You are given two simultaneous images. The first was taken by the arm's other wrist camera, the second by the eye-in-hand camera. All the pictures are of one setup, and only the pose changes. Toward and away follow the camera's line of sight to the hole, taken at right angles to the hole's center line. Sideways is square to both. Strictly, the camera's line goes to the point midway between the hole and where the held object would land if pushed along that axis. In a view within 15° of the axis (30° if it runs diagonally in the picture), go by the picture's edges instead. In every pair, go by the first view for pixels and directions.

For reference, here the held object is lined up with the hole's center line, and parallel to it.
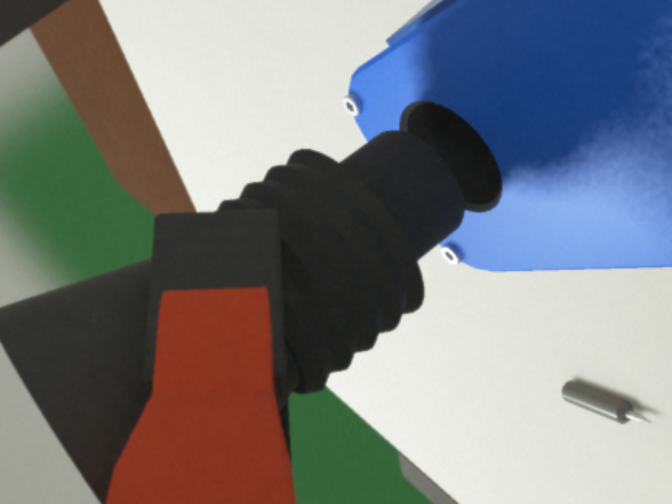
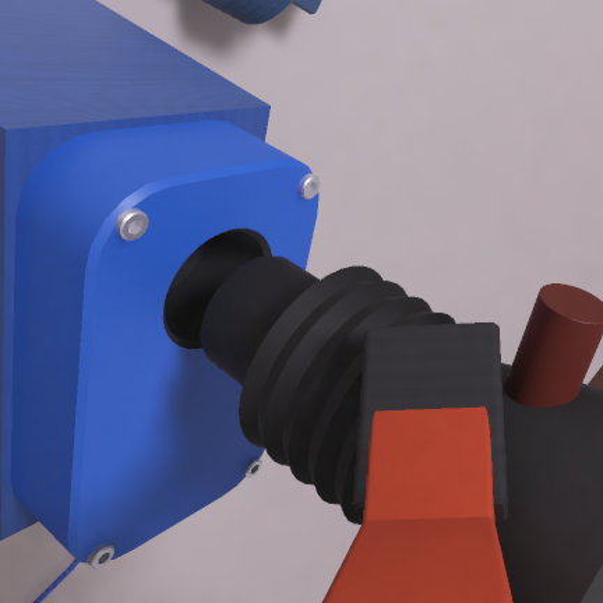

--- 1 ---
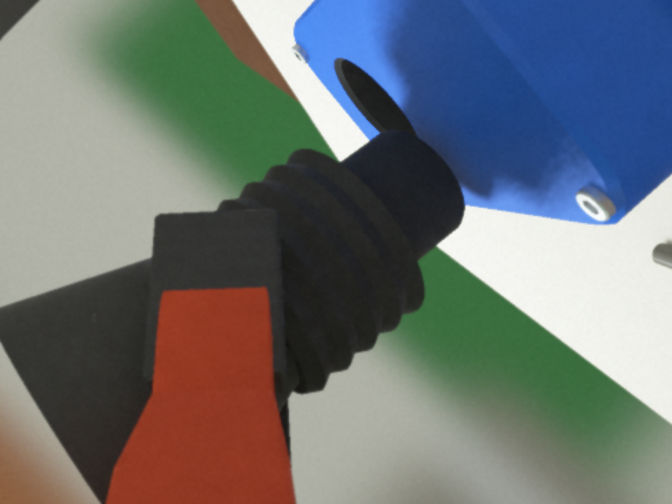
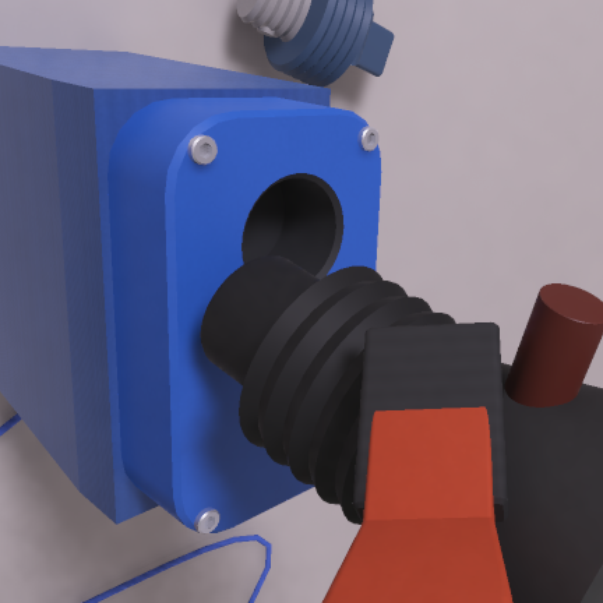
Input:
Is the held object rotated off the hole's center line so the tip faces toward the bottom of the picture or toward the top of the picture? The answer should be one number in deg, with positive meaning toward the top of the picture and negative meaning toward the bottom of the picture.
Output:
-4.0

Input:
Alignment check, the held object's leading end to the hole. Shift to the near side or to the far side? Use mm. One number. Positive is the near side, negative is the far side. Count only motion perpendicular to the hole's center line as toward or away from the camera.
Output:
-6.6
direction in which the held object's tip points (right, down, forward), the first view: [0.79, -0.53, 0.31]

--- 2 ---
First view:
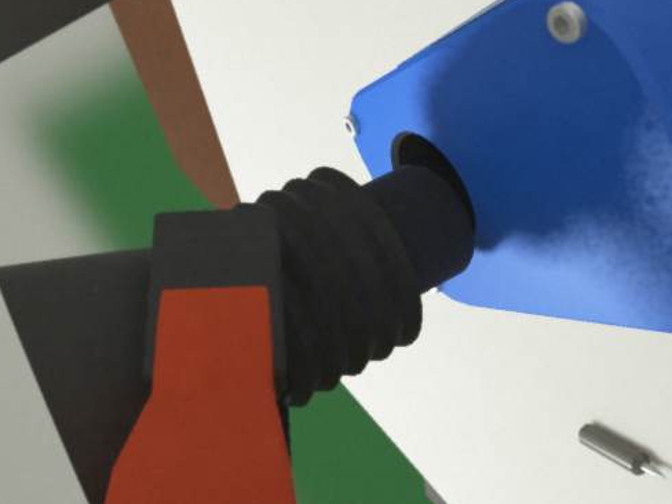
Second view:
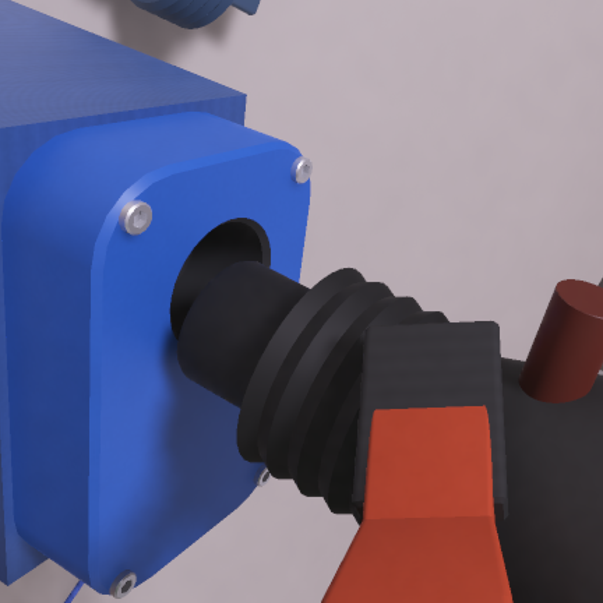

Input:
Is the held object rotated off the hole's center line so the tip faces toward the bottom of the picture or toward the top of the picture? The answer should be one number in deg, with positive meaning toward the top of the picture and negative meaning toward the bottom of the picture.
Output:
-2.3

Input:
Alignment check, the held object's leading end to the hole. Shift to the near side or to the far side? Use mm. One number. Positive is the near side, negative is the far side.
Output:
-2.3
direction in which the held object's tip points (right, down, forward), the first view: [0.87, -0.37, 0.32]

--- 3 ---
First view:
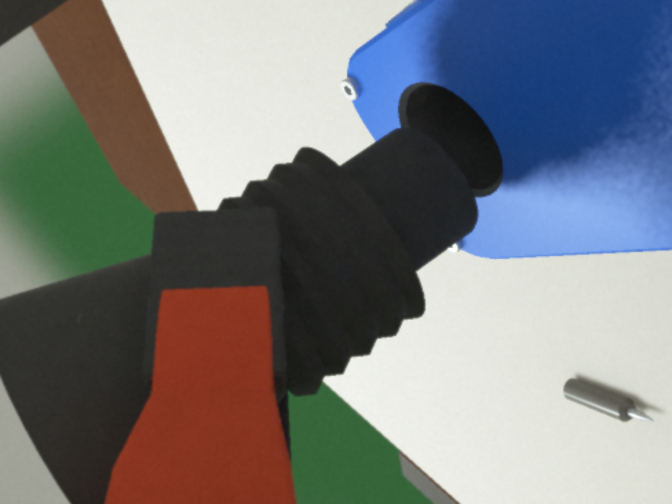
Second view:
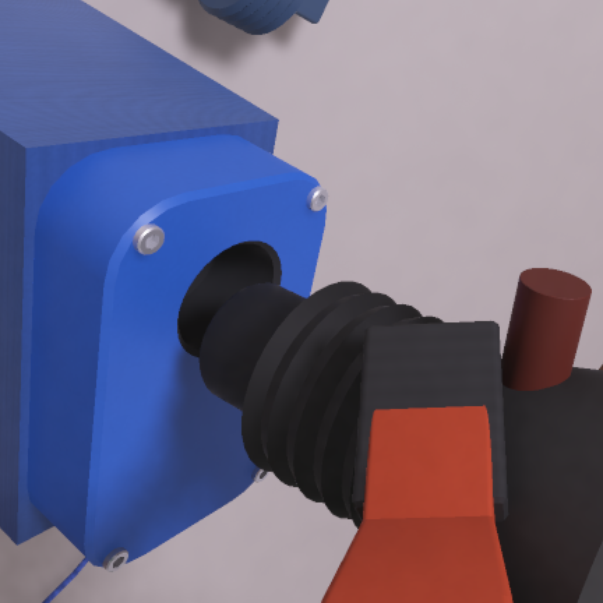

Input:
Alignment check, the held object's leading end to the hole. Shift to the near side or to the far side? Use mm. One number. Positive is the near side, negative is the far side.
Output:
-1.8
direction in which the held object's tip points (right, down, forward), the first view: [0.83, -0.53, 0.19]

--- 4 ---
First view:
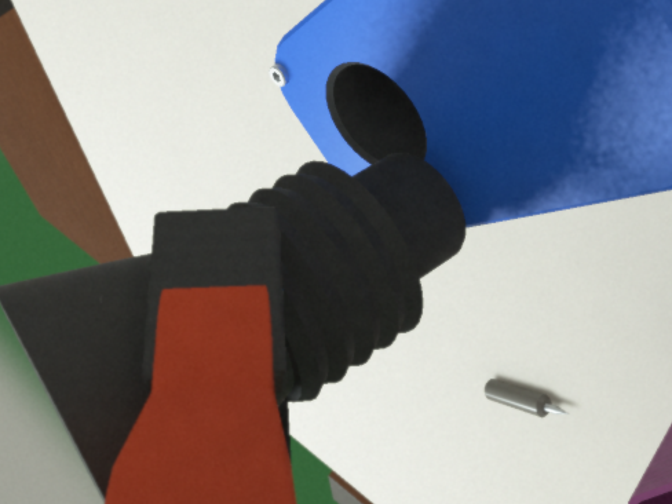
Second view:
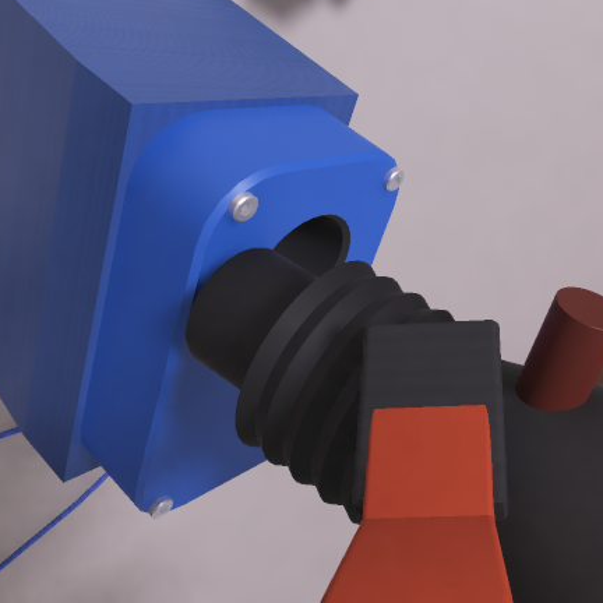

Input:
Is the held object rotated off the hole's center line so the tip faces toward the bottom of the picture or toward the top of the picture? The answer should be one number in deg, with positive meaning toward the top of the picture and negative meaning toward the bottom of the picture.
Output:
-7.6
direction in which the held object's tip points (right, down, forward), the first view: [0.83, -0.43, 0.36]

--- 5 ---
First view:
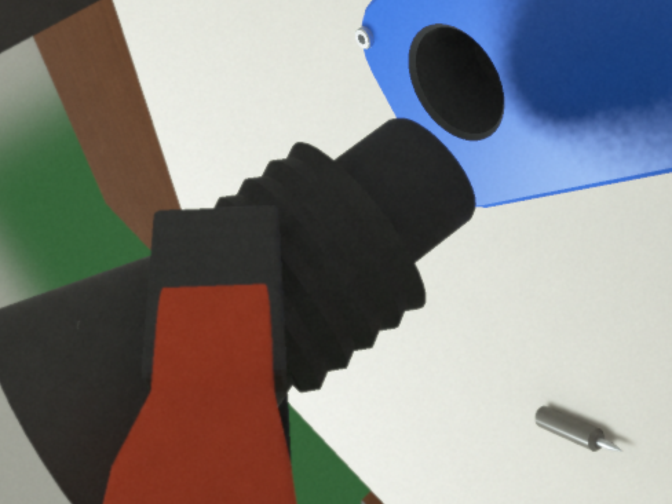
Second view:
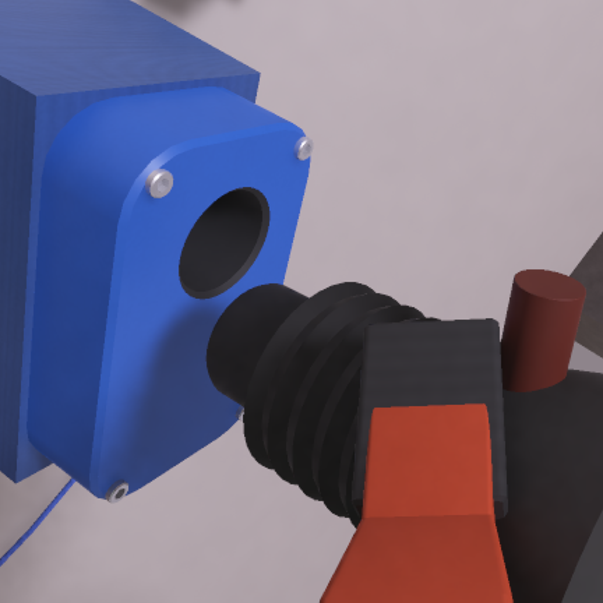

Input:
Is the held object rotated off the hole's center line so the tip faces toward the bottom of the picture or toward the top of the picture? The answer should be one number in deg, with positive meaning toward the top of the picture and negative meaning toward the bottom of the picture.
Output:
6.5

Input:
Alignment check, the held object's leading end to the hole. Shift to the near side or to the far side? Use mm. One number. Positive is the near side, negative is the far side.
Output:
-5.9
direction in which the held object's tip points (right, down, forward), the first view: [0.80, -0.57, 0.18]
